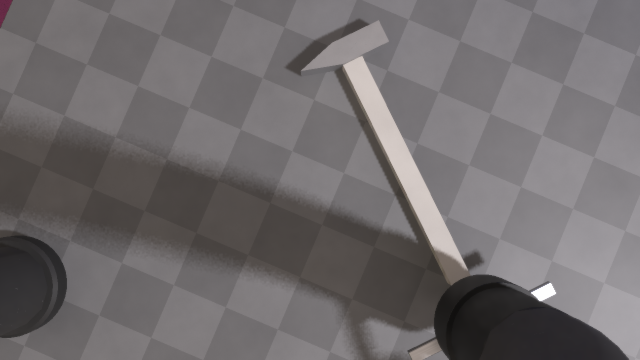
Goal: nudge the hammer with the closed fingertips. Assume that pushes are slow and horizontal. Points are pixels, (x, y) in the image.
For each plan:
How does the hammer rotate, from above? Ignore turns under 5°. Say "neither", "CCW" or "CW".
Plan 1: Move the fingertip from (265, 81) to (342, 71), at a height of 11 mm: neither
